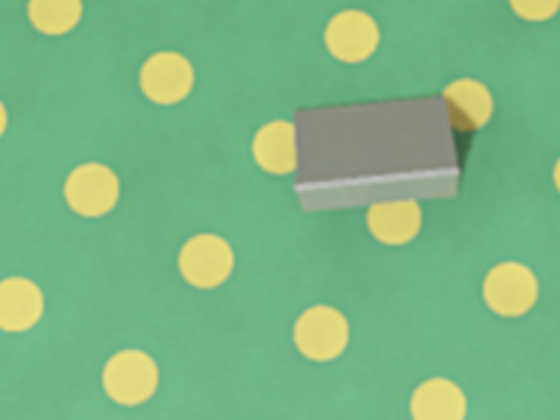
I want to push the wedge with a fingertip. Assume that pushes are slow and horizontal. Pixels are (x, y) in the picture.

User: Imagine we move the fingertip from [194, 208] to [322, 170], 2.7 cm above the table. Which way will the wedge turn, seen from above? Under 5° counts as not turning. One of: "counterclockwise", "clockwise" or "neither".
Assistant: neither
